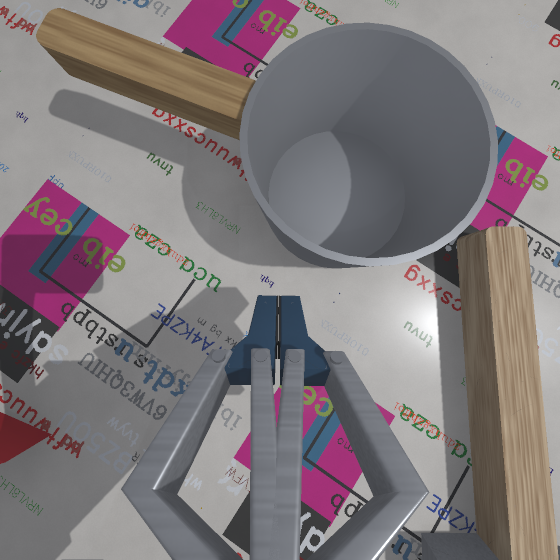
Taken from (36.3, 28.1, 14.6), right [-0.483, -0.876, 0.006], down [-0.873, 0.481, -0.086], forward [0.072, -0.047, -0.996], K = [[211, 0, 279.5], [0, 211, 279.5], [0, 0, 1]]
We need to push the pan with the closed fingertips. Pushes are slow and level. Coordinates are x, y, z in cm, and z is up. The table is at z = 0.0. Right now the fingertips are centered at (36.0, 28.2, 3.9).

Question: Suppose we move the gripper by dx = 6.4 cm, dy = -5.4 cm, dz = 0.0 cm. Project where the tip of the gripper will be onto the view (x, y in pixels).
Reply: (309, 151)

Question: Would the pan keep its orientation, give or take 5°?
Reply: No

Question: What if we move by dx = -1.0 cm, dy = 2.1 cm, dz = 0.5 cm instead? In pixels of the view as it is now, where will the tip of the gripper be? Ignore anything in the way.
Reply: (249, 347)

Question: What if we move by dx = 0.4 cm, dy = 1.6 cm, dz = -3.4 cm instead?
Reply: (255, 310)

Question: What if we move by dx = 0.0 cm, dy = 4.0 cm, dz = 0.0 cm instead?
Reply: (208, 344)
